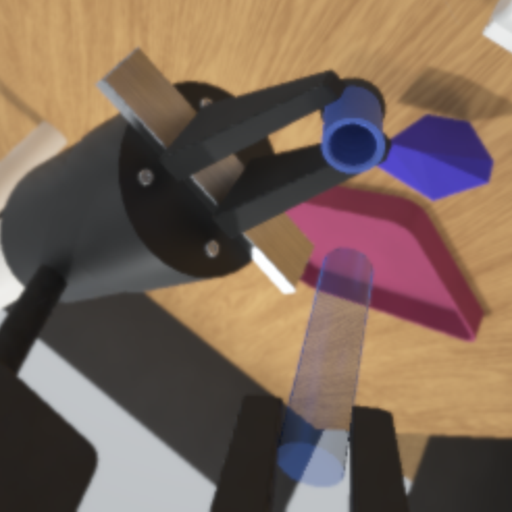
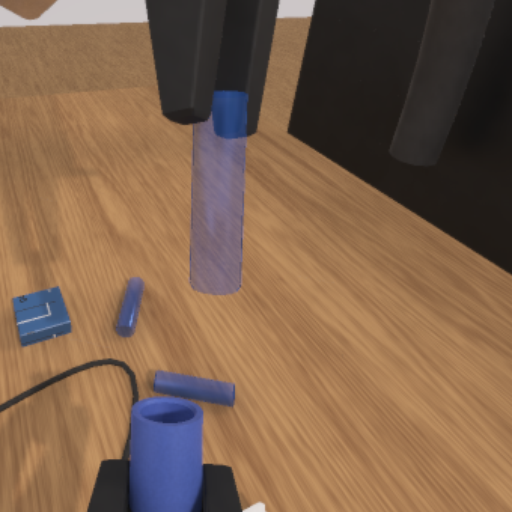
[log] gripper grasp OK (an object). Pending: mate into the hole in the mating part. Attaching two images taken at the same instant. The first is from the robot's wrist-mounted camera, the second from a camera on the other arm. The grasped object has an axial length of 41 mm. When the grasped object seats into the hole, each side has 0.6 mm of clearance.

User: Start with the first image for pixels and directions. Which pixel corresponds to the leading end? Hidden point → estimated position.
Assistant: (348, 264)
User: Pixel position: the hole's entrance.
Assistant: (352, 146)
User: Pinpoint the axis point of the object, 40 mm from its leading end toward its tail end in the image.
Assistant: (310, 458)
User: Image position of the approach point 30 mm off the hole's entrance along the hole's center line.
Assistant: (353, 218)
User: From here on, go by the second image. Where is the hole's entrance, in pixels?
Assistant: (167, 410)
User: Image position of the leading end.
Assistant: (214, 287)
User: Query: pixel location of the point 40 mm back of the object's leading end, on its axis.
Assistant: (220, 99)
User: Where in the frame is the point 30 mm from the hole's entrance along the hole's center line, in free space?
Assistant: (169, 276)
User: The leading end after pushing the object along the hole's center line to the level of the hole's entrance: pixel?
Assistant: (213, 429)
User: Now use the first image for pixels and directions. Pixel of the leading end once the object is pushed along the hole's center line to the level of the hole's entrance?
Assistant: (348, 189)
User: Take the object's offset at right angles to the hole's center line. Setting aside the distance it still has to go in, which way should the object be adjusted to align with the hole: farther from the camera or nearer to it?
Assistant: Nearer
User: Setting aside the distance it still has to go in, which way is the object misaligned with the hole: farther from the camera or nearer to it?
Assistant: Farther
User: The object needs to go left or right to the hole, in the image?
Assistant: Right
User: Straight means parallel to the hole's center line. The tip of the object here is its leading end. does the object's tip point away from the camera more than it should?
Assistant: no
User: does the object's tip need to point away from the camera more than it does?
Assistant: yes
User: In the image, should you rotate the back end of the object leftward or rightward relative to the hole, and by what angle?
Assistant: Rightward, 9°
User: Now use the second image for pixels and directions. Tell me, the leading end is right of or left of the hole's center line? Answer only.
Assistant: right
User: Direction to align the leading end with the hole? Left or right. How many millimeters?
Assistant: left, 10.2 mm
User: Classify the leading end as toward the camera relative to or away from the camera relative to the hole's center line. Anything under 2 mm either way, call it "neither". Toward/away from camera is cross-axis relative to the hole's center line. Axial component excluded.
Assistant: toward
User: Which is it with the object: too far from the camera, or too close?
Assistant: Too close to the camera, 8.1 mm.
